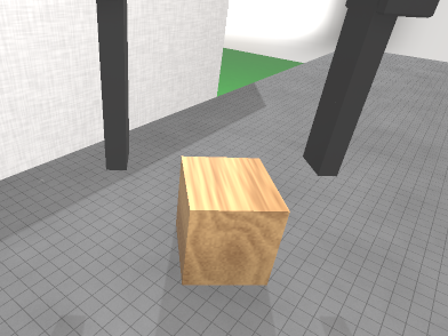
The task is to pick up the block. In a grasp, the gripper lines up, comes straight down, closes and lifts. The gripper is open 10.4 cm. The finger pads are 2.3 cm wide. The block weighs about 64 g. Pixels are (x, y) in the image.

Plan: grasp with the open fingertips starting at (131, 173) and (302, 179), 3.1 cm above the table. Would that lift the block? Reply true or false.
true
